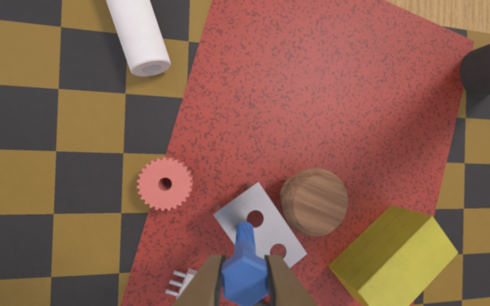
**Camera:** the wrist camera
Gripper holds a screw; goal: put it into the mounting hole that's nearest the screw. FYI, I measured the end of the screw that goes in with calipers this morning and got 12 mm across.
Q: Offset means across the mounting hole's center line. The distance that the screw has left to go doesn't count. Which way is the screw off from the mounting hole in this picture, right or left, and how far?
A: Left, 7.8 mm
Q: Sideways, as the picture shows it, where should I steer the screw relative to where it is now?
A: Further right
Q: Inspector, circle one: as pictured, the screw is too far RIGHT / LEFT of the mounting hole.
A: Left
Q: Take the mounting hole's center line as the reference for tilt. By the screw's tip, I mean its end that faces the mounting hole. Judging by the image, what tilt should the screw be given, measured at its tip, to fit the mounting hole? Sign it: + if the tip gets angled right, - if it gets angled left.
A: -11°
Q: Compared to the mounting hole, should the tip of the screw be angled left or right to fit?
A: Left.
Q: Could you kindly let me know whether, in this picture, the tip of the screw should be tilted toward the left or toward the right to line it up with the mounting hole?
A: The tip should be tilted toward the left.
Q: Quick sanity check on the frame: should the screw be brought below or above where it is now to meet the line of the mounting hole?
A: Above
